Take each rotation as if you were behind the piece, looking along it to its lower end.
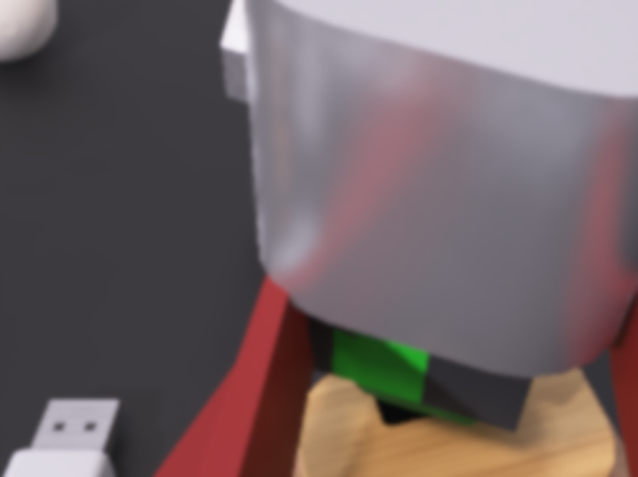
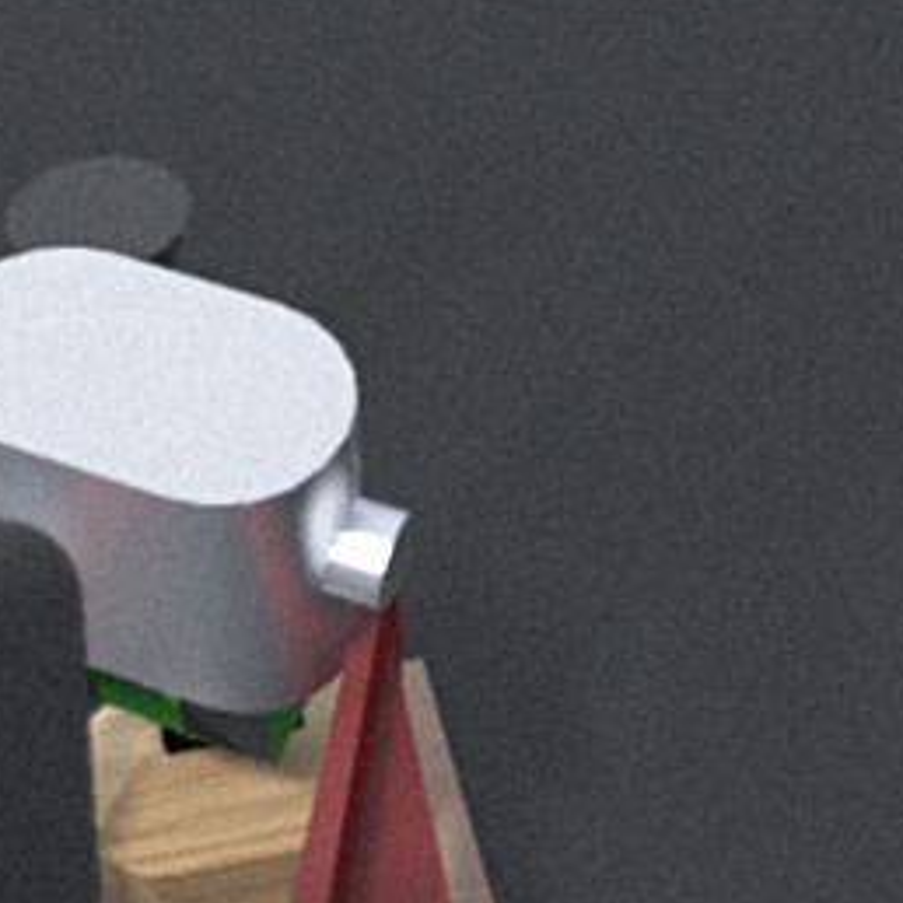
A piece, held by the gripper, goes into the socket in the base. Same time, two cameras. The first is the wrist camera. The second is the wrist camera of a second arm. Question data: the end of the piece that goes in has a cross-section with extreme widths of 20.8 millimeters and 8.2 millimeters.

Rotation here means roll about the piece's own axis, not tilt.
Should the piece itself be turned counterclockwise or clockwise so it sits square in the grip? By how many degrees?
15° counterclockwise
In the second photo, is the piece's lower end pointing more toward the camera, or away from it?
away
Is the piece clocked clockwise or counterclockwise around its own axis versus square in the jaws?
clockwise
